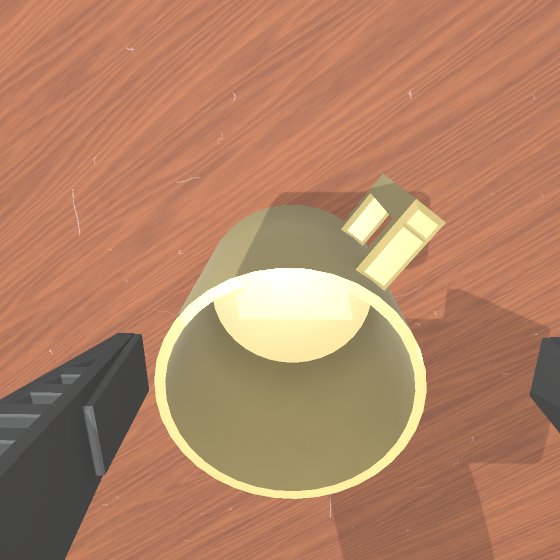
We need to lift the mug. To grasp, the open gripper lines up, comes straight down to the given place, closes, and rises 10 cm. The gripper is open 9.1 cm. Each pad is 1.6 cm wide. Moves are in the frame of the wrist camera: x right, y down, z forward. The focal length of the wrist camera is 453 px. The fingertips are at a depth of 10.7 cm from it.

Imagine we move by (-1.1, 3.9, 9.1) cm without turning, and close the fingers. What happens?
It slips out as the fingers close.
